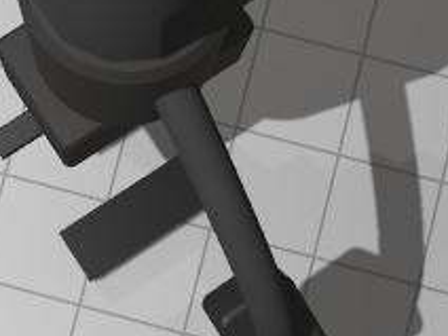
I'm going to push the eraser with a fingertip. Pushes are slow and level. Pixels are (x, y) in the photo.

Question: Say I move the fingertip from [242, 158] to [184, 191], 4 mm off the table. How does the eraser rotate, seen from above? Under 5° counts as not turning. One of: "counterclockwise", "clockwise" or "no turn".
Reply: no turn
